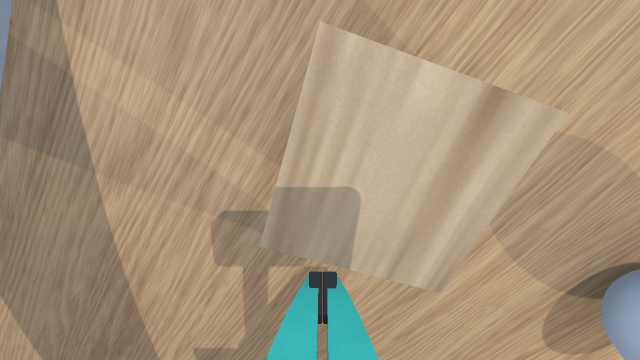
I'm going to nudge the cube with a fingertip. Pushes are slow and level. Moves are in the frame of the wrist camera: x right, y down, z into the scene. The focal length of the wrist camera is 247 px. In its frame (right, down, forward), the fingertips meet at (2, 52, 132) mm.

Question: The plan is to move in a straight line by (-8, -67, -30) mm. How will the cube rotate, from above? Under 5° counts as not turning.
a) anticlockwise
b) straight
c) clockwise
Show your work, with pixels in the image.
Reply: The push goes from (322, 276) to (303, 142).
In the image, it goes mostly up.
The center of mass is at (373, 153). Projected to the push's height, it's at (367, 144).
The push's line passes left of the center of mass.
Pushing up, left of the center of mass, turns it clockwise.
Answer: c

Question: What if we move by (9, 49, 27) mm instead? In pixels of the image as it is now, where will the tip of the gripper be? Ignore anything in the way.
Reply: (335, 337)

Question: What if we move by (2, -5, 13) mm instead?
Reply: (326, 260)
